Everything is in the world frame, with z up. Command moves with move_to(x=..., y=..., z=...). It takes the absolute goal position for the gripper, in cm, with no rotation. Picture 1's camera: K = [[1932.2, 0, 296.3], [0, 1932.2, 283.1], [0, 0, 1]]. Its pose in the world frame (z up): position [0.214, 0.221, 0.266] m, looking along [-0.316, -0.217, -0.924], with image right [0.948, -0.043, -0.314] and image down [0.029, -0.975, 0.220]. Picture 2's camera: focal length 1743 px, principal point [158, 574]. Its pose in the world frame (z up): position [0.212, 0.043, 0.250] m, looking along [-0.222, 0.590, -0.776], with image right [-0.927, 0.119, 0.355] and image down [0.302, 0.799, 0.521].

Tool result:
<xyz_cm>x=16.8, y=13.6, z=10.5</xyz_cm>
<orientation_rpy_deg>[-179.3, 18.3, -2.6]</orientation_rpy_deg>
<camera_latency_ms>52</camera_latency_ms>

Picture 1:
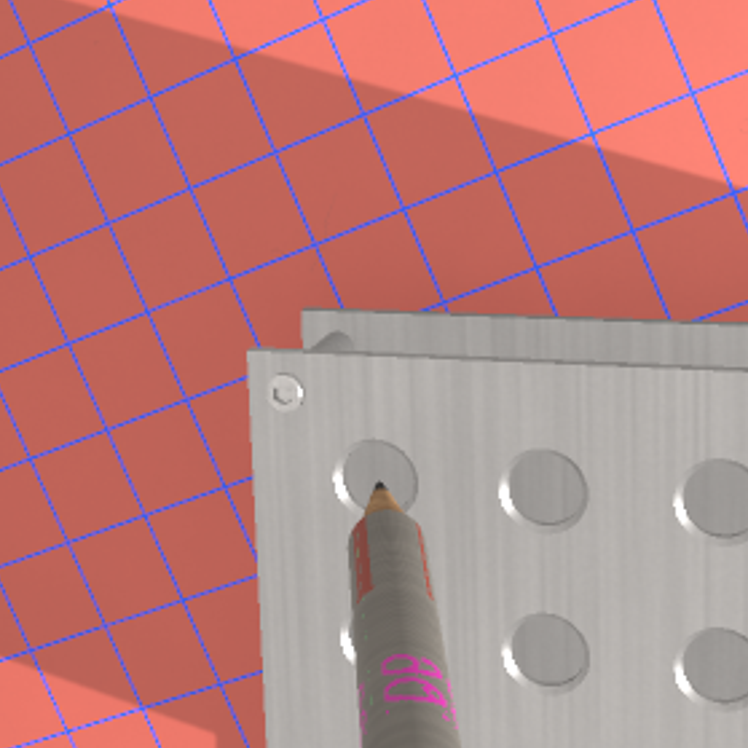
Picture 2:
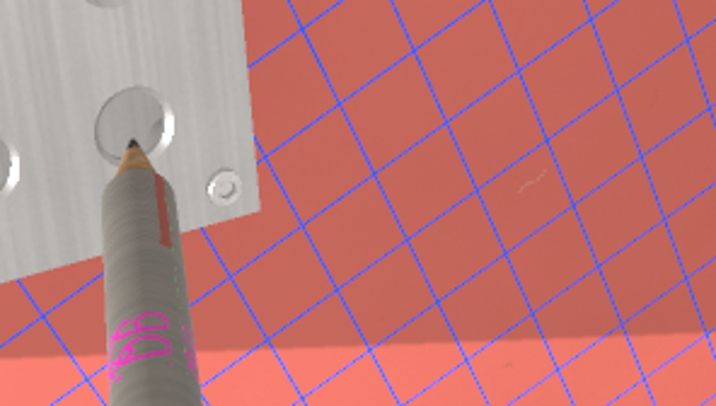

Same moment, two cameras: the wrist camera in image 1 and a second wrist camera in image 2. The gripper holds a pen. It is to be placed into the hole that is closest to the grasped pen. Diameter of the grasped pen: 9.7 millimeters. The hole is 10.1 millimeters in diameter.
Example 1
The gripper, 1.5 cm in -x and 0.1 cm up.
move_to(x=15.3, y=13.6, z=10.6)
